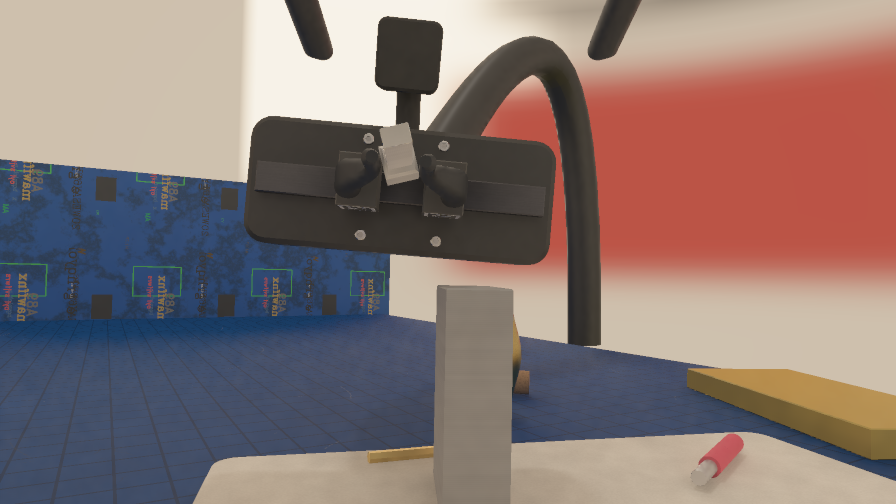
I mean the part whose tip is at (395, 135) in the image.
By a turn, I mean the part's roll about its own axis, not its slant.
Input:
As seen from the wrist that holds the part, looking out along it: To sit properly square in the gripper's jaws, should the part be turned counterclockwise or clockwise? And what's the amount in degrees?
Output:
Counterclockwise, 18 degrees
